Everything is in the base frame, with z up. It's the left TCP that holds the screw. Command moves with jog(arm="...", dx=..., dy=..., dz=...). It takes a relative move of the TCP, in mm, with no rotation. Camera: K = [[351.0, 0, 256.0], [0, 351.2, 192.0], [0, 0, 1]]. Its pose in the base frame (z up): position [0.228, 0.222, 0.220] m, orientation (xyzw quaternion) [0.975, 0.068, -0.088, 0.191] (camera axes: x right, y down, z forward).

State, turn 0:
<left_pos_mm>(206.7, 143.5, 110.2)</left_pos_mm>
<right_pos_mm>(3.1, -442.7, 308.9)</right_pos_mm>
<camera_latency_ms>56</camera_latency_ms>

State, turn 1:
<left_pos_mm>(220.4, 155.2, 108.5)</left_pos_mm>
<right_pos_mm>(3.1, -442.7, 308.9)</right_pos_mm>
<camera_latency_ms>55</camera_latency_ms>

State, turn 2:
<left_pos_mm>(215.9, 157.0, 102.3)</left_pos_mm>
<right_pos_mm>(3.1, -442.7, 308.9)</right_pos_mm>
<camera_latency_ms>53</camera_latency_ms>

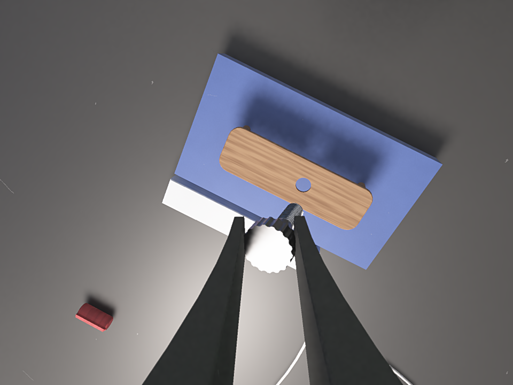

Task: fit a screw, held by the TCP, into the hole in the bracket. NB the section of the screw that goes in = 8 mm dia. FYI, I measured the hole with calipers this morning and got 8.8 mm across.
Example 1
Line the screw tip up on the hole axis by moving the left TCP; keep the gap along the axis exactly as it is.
jog(arm="left", dx=0.9, dy=-4.6, dz=0.0)
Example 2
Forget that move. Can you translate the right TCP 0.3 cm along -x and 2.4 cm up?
jog(arm="right", dx=-3.0, dy=0.0, dz=24.0)
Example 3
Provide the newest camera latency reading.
53 ms
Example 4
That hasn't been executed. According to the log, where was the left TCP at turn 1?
(220.4, 155.2, 108.5)
